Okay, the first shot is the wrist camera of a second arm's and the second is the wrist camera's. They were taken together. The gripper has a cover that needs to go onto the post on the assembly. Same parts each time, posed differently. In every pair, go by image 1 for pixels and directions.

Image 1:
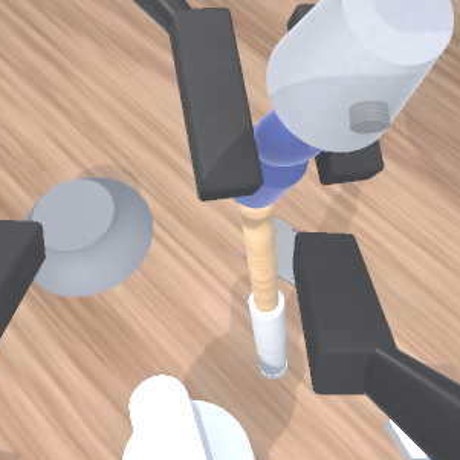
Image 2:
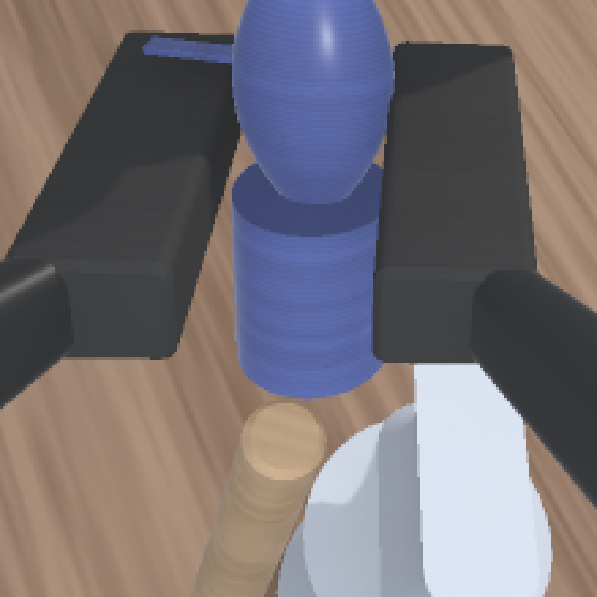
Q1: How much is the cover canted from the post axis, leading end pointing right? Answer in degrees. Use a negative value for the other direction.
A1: -15
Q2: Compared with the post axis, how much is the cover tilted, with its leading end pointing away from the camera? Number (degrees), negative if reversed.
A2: 18

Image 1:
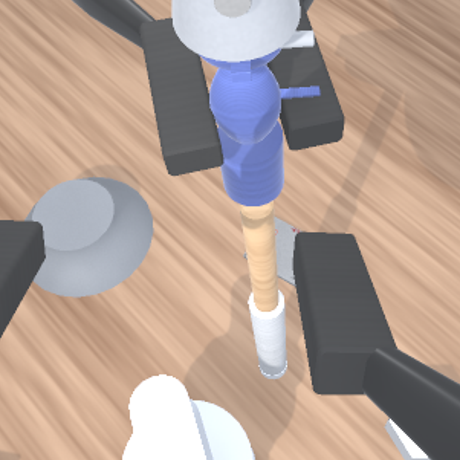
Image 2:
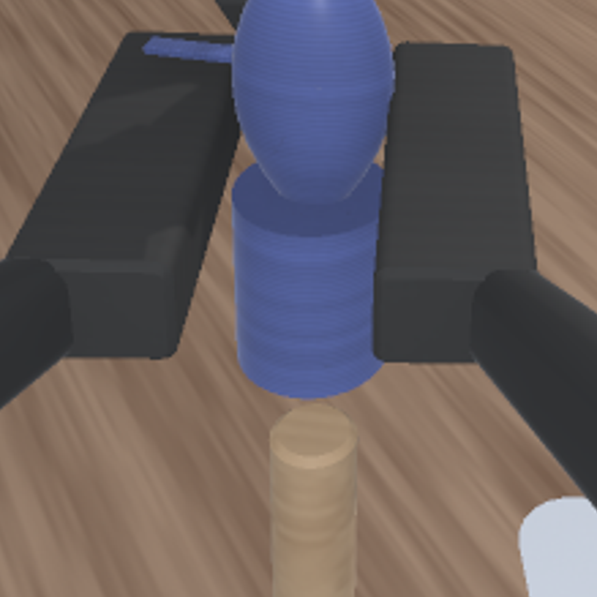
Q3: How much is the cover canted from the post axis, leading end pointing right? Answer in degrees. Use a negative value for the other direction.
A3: 0
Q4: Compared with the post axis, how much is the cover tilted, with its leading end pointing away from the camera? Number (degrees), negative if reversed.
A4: 0
